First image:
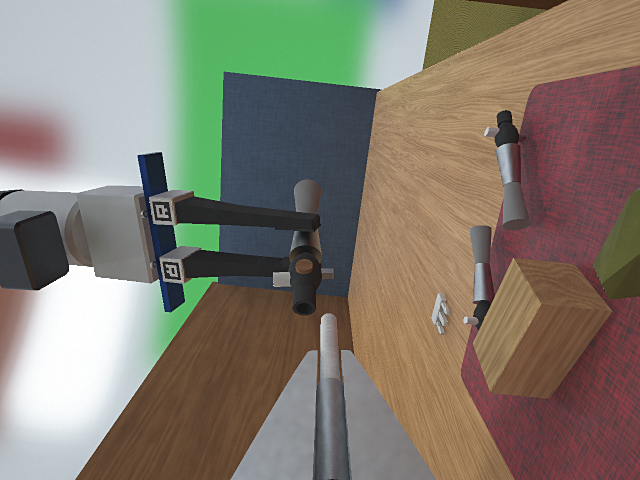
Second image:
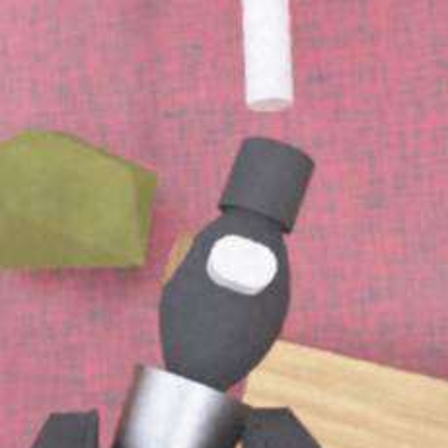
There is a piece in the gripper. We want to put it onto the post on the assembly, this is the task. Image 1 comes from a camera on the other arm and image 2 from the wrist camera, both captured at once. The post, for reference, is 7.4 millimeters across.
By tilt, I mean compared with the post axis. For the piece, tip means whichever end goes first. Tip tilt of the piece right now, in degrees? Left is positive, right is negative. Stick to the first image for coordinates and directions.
-2°
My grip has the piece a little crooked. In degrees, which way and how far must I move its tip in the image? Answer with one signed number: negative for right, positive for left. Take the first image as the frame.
2°
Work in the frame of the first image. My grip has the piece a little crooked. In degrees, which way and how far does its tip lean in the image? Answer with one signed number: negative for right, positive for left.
-2°
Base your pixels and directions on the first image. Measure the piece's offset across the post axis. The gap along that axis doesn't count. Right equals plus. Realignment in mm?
12.0 mm
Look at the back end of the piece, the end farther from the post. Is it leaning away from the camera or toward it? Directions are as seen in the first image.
Toward it
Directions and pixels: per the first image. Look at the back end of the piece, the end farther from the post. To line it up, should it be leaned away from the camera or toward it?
Away
